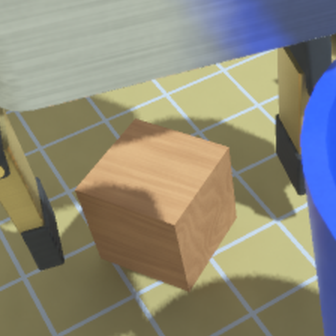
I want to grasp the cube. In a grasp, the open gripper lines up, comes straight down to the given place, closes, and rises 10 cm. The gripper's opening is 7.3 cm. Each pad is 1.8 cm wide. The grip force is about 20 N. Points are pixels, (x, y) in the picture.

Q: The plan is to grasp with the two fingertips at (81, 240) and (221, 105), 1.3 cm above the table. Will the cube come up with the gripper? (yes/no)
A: yes
